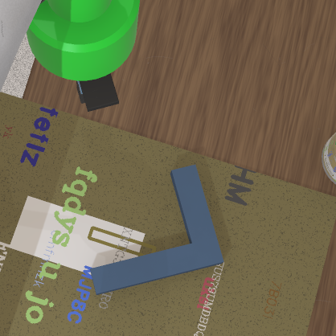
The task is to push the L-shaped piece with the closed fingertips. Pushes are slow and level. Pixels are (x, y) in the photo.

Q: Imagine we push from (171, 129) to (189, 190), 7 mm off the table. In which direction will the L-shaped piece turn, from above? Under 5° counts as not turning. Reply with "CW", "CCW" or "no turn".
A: CW
